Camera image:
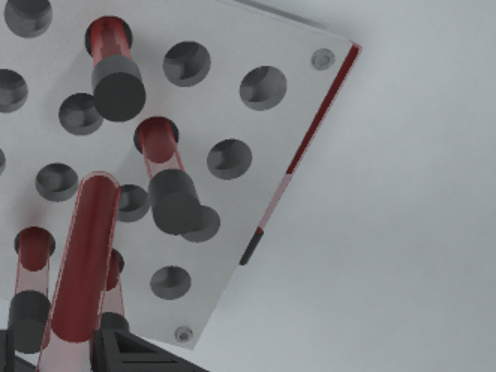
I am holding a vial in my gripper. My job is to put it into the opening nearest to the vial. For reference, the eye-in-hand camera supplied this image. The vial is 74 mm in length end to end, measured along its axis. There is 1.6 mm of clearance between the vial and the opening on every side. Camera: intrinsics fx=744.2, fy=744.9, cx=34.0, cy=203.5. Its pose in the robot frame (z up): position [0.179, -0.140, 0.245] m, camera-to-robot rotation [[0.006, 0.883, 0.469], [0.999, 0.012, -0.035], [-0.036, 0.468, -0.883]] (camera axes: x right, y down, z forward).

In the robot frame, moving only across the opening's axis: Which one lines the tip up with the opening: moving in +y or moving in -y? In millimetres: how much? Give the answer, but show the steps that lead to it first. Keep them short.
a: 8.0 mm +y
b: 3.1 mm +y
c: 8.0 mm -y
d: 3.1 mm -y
Move right ≈ -3.1 mm, along [-0.10, 1.00, 0.00]
Move away from the camera ≈ -0.2 mm, along [1.00, 0.10, 0.00]
y: -3.1 × 1.0 + -0.2 × 0.1 = -3.1 mm
Answer: d
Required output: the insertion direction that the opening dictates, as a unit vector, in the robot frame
[0.00, 0.00, -1.00]
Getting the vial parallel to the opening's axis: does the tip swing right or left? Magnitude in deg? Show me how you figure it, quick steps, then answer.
Tip at (100, 186)
30 mm back along its center line: (81, 282)
If it were straight, that would be at (107, 264)
The difference has a component of 27.4 px left
At about 5.76 px/mm, that's 27.4 / 5.76 = 4.8 mm
Its rear end leans asin(4.8 / 30) = 9° that way, so its tip points right
Answer: 9° left
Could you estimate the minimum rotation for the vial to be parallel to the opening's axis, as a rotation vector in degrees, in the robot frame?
[-8, -8, 0]
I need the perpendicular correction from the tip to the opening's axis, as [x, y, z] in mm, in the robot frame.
[0.1, -3.1, 0.0]
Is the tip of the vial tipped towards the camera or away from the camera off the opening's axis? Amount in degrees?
7° towards
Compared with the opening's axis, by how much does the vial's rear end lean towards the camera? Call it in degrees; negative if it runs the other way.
-7
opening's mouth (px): (81, 114)
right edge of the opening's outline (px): (104, 112)
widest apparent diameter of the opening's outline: 46 px
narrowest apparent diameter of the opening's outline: 43 px
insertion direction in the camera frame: [0.04, -0.47, 0.88]
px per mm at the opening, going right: 3.9
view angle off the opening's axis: 21°
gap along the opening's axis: 41.3 mm
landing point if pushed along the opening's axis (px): (93, 114)
